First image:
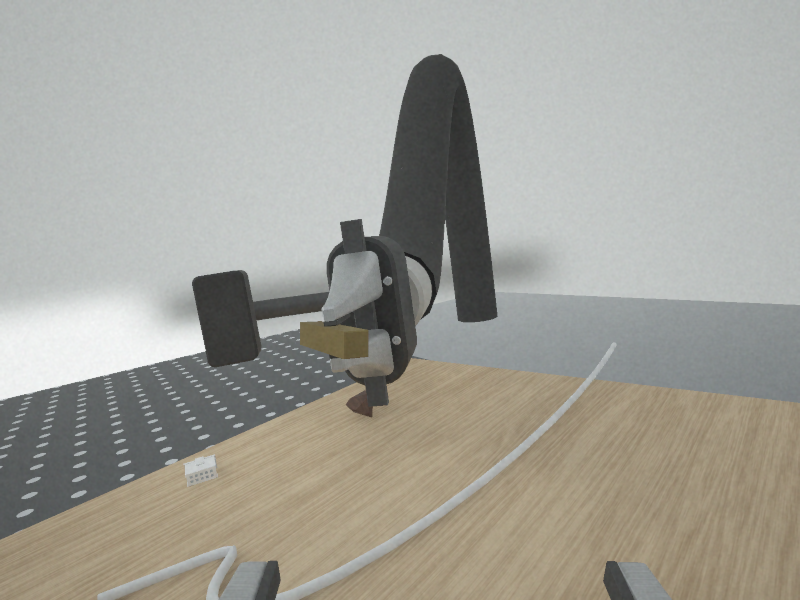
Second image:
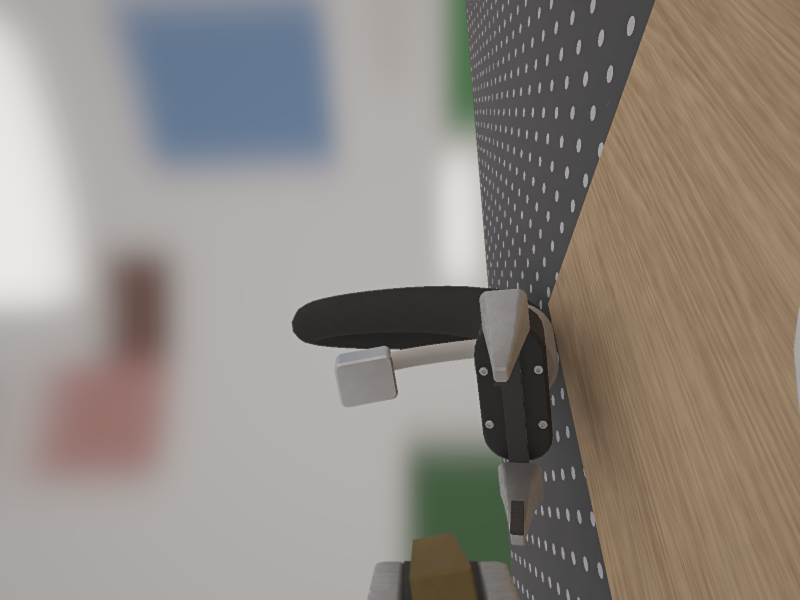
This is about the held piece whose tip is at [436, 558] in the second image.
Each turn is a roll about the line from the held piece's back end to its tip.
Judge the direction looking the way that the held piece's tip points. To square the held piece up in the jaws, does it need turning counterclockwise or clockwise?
Clockwise
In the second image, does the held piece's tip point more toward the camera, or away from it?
Away
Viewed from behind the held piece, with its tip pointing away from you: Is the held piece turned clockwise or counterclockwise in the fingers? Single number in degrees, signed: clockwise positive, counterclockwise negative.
-10
